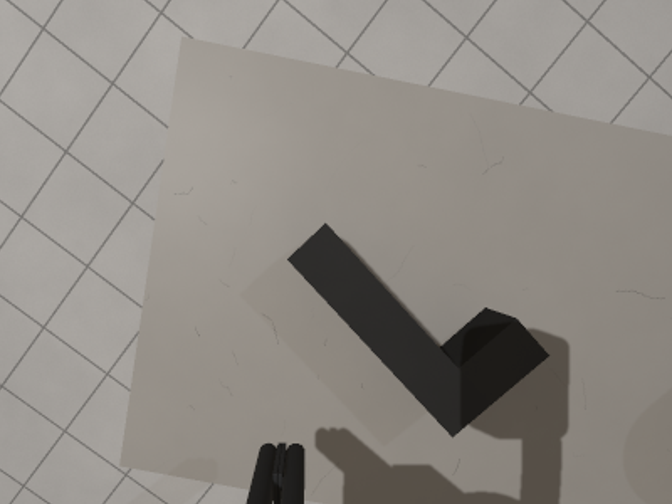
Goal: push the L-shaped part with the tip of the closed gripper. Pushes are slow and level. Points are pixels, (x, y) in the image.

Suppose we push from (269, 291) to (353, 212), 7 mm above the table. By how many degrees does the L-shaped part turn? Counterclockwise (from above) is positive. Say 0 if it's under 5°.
-30
